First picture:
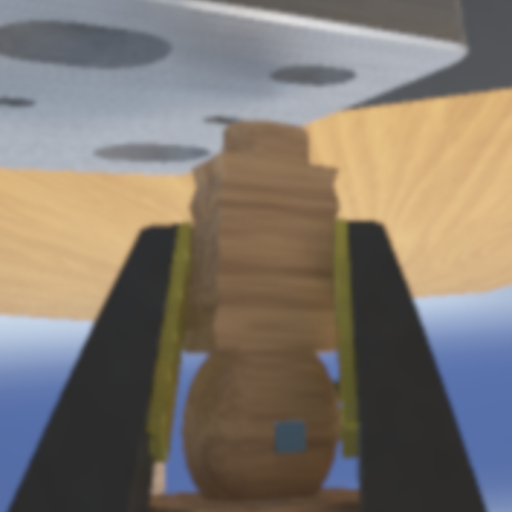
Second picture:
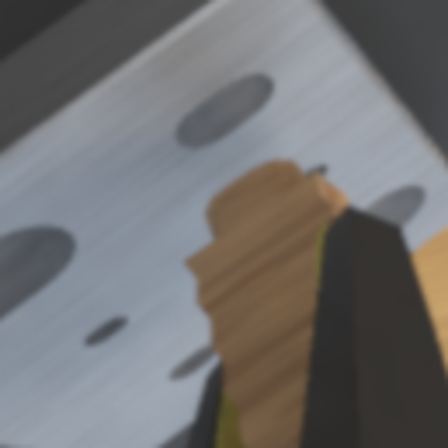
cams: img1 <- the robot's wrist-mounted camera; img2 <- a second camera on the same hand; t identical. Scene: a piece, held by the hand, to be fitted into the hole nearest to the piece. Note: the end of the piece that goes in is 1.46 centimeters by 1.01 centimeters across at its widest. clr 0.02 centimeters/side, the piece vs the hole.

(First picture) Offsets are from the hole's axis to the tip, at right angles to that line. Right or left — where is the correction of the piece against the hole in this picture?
Right

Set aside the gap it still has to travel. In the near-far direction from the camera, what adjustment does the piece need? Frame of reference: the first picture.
Move it nearer the camera.

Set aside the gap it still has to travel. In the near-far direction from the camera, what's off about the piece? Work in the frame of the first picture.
It's too far from the camera.

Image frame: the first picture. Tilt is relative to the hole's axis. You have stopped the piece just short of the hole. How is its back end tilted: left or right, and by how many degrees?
Left, 3°

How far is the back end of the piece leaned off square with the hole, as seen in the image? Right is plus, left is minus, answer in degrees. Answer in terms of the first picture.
-3°

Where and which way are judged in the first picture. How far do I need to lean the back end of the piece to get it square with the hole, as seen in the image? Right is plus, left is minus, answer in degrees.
3°

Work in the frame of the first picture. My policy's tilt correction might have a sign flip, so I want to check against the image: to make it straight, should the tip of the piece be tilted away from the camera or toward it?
The tip should be tilted toward the camera.

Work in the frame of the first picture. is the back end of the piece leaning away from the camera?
no
